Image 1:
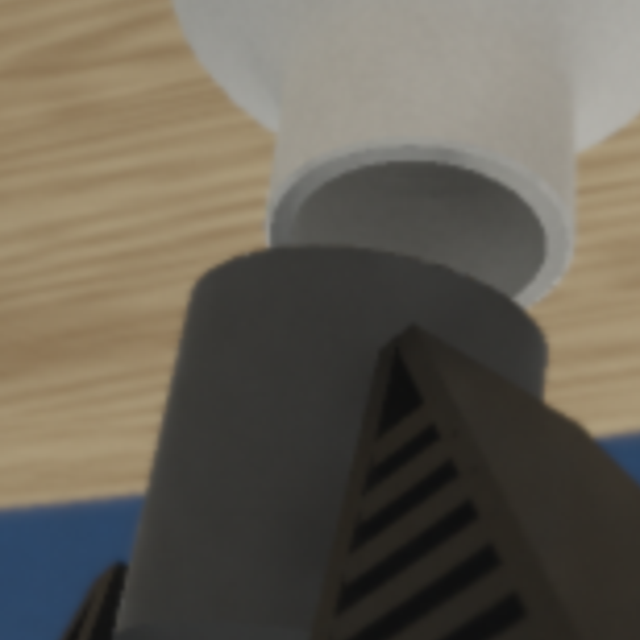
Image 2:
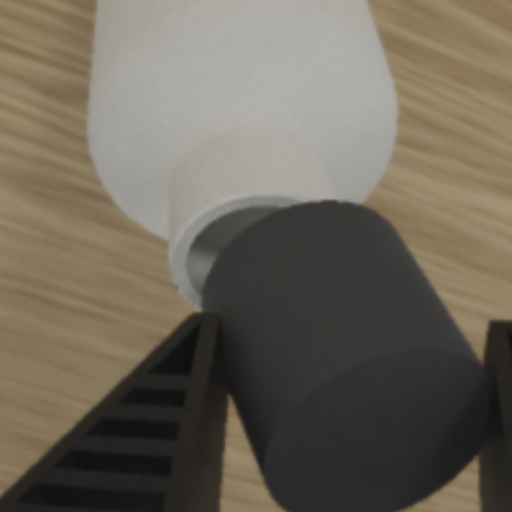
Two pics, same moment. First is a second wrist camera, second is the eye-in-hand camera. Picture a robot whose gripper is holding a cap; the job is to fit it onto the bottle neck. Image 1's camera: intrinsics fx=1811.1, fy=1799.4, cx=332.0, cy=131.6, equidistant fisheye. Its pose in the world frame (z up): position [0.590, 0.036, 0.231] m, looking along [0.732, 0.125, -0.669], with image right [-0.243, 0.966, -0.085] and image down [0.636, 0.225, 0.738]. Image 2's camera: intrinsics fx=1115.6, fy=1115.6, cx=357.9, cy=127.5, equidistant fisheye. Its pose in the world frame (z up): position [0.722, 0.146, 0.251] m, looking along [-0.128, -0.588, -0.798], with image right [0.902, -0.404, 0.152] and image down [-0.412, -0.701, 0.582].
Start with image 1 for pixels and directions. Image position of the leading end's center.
[368, 330]

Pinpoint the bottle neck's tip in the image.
[418, 244]

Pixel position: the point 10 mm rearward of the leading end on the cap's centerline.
[345, 459]

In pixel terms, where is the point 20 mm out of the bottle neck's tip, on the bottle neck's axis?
[401, 484]

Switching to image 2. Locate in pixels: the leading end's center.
[305, 287]

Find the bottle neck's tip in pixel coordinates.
[260, 262]

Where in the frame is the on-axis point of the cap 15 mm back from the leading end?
[347, 372]

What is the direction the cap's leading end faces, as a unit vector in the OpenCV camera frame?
[-0.34, -0.51, 0.79]

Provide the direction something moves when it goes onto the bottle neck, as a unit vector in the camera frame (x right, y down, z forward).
[-0.15, -0.58, 0.80]

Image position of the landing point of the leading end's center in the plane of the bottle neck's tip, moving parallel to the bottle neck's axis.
[300, 259]

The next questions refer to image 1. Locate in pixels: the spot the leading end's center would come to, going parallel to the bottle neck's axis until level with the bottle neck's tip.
[373, 274]

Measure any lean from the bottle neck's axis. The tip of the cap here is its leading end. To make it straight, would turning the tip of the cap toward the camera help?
No

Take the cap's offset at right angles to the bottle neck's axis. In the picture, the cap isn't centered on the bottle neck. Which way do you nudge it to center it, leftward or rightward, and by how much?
Rightward, 3.1 mm

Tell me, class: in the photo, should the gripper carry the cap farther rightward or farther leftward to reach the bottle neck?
It should carry it farther rightward.

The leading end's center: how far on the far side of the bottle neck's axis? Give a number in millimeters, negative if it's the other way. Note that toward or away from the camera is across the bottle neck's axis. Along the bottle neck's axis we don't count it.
3.9

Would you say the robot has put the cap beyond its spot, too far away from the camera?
Yes
